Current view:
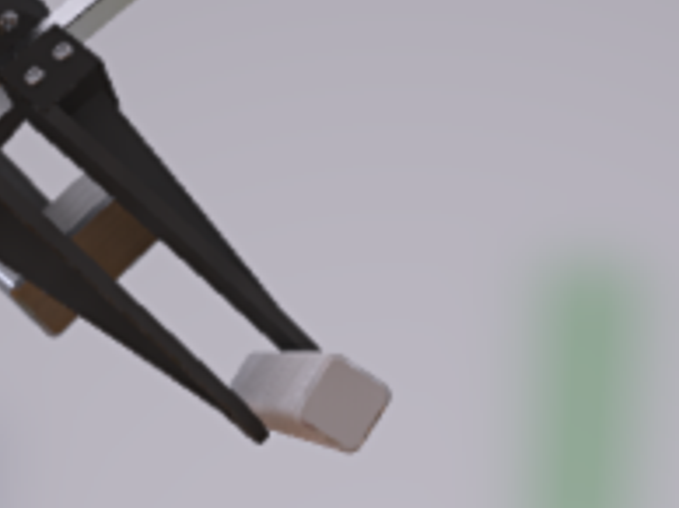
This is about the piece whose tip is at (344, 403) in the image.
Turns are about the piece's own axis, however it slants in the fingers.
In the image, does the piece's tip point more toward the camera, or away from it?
toward
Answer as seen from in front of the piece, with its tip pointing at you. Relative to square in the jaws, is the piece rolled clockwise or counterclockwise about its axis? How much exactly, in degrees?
14° counterclockwise
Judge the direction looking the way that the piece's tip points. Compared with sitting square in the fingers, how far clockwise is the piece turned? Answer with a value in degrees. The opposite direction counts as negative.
14
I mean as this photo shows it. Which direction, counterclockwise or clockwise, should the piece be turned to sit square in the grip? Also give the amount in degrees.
14° clockwise
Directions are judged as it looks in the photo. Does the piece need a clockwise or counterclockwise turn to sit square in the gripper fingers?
clockwise
